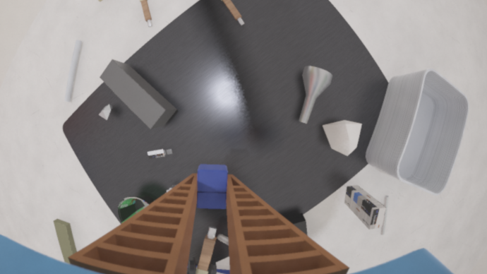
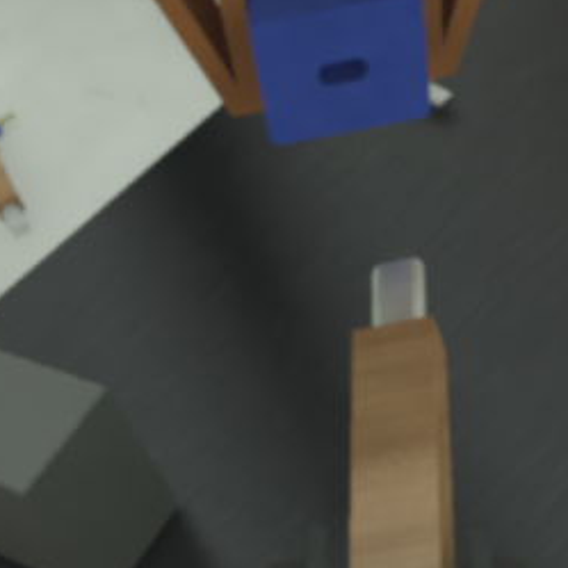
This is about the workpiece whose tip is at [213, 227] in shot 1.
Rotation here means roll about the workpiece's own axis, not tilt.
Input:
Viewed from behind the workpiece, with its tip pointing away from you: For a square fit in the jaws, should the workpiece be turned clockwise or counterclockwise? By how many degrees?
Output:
clockwise, 19°
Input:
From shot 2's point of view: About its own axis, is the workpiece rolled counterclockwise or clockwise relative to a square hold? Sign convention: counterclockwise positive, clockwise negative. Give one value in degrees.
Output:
19
